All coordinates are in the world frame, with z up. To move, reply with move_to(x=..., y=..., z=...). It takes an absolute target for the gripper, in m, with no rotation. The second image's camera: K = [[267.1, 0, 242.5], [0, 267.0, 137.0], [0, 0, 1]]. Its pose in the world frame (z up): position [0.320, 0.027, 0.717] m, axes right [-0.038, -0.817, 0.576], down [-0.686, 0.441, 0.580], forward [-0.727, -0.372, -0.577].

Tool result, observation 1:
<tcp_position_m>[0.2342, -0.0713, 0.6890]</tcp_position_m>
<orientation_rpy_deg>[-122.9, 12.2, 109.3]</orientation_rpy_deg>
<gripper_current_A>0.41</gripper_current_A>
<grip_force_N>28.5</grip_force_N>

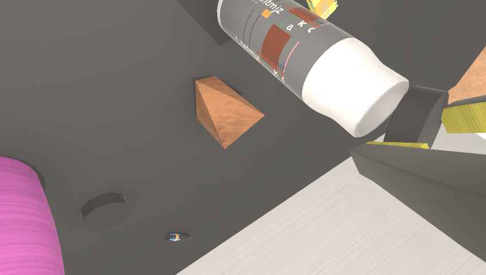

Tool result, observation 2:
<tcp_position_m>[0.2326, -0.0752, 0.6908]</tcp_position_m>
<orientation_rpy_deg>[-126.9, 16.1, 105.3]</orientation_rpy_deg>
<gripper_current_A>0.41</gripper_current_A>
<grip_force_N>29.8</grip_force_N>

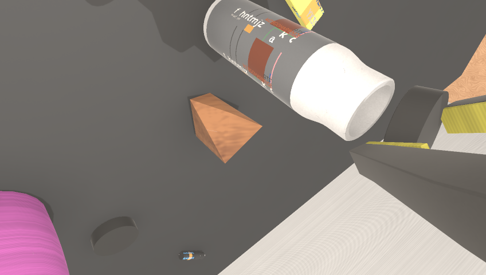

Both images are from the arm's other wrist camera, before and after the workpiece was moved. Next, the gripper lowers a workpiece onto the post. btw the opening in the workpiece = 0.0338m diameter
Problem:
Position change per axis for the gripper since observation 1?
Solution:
[-0.0016, -0.0039, 0.0018]
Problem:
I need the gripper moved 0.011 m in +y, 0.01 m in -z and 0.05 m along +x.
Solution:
move_to(x=0.2826, y=-0.0642, z=0.6808)
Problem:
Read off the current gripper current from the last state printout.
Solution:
0.41 A
